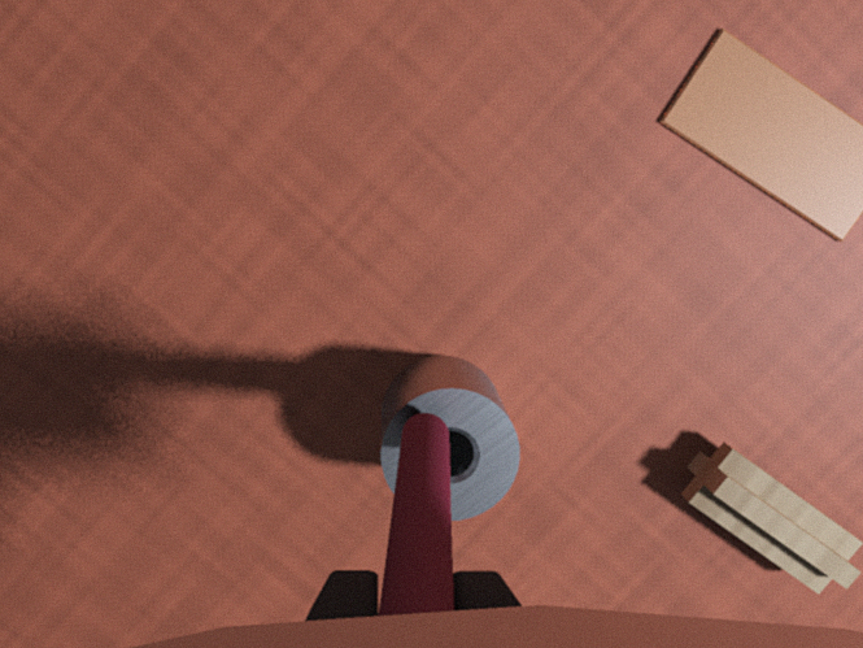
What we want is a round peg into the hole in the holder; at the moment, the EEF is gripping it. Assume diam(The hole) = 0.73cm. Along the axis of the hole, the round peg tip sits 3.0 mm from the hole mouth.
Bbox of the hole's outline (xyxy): [426, 432, 474, 478]

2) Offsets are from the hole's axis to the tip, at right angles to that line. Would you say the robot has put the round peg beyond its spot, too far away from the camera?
No
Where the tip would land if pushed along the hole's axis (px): (424, 427)
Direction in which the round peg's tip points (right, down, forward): [0.06, -0.20, 0.98]
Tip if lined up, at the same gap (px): (452, 463)

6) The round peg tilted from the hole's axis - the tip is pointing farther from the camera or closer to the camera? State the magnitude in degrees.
Closer, 1 deg
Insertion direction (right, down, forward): [-0.01, -0.17, 0.99]
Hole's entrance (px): (450, 455)
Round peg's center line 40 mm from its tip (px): (417, 587)

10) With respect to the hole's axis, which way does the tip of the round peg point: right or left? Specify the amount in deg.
Right, 4 deg

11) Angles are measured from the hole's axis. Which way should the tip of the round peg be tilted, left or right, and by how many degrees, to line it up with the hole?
Left, 4 degrees
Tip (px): (425, 434)
